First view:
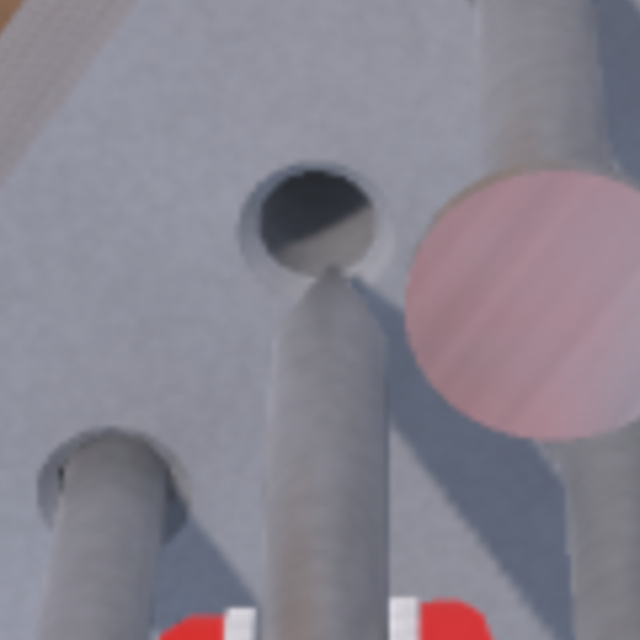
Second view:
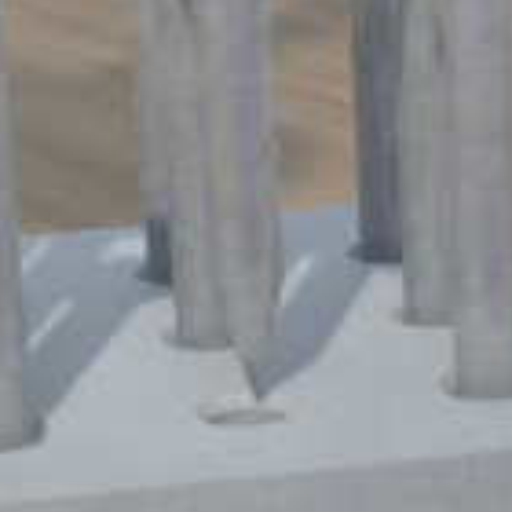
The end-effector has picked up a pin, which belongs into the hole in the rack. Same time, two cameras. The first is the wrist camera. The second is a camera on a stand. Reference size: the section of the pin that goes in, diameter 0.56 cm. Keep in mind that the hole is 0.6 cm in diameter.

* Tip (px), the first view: (332, 270)
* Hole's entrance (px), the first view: (317, 233)
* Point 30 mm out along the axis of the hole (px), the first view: (300, 545)
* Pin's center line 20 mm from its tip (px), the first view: (327, 472)
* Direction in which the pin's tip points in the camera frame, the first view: [-0.05, -0.42, 0.90]
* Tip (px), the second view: (253, 385)
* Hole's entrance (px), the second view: (247, 408)
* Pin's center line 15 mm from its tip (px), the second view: (241, 191)
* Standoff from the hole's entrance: 1 mm
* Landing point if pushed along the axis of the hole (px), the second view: (254, 401)
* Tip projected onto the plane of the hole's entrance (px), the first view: (332, 259)
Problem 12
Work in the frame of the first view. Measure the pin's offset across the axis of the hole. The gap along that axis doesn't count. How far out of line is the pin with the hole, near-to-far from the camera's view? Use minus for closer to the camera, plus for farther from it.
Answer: +1 mm
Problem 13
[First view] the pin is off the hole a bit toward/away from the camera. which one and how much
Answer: away, 1 mm
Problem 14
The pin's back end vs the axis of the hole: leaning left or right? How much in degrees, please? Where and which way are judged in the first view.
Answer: 0.5° right
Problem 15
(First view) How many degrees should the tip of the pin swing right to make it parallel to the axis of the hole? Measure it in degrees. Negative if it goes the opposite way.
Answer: 0.5
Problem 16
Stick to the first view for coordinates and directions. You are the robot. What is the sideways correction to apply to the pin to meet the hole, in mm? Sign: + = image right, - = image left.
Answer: -1 mm
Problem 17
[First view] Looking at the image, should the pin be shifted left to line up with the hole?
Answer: Yes
